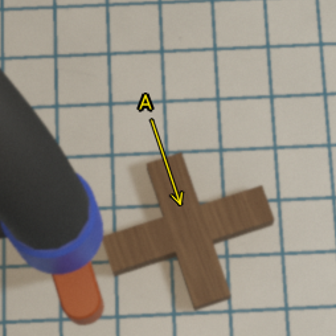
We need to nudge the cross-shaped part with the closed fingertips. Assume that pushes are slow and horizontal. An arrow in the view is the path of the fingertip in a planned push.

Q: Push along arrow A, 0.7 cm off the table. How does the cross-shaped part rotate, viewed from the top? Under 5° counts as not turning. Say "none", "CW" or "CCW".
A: none

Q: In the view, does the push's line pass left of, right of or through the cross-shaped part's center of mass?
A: Through it

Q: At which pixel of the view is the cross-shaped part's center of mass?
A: (188, 231)

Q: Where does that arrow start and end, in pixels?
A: From (151, 120) to (180, 204)
